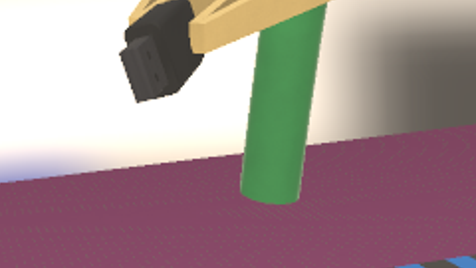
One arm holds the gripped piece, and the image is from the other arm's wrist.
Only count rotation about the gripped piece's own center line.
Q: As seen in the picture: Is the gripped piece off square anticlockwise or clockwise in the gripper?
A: anticlockwise
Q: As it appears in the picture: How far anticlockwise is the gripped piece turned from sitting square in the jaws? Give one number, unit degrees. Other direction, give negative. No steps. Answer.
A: 18.5
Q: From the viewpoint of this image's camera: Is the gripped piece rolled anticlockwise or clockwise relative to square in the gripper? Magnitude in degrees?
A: anticlockwise, 18.5 deg
